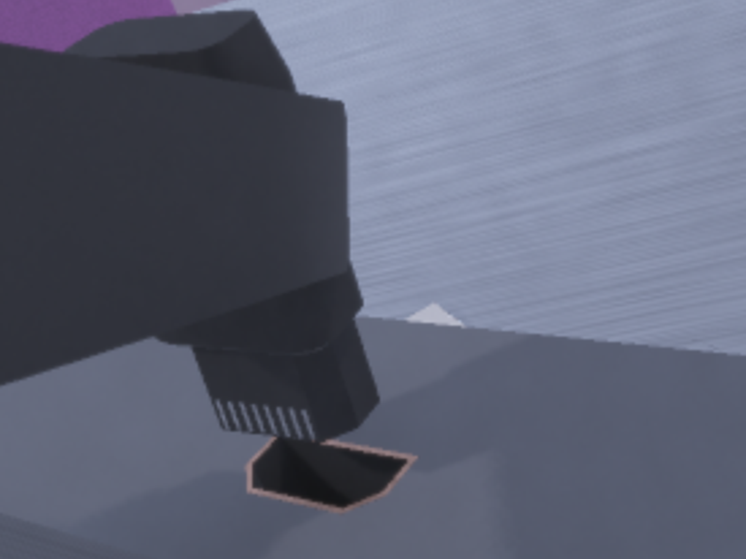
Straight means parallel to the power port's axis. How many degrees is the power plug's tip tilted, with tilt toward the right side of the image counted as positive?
-5°

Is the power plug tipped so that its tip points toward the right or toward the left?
Its tip points toward the left.

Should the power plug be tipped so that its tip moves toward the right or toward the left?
Its tip should move toward the right.

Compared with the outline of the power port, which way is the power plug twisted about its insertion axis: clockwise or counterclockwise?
It's twisted counterclockwise.

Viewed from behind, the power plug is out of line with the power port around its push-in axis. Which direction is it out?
Counterclockwise
